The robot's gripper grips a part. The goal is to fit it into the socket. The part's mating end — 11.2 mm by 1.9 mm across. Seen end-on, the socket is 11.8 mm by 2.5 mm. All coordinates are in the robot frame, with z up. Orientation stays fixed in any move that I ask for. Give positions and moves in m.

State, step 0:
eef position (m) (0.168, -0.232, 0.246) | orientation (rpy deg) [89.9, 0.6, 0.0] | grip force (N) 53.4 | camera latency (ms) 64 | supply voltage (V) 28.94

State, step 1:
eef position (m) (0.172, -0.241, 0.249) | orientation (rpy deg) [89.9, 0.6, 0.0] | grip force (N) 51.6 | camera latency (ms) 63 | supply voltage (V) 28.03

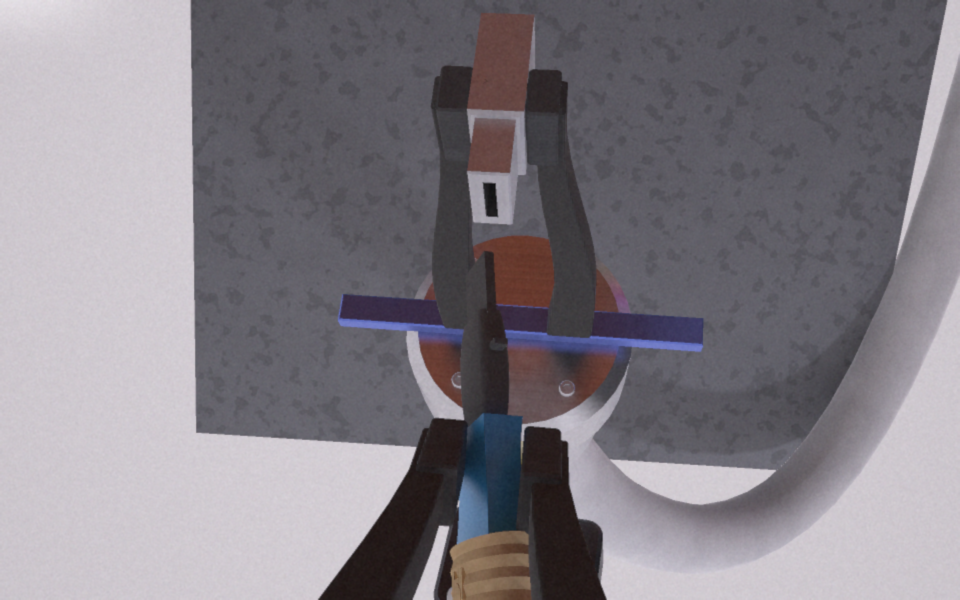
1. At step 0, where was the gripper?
(0.168, -0.232, 0.246)
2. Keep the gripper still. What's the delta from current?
(0.000, 0.000, 0.000)
